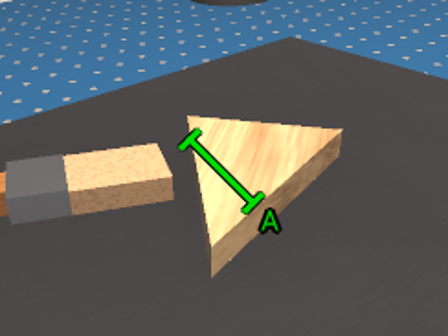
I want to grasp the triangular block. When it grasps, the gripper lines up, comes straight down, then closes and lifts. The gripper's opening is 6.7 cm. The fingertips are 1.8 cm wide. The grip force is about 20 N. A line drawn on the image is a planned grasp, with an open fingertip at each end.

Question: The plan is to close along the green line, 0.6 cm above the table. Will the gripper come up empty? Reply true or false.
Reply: true
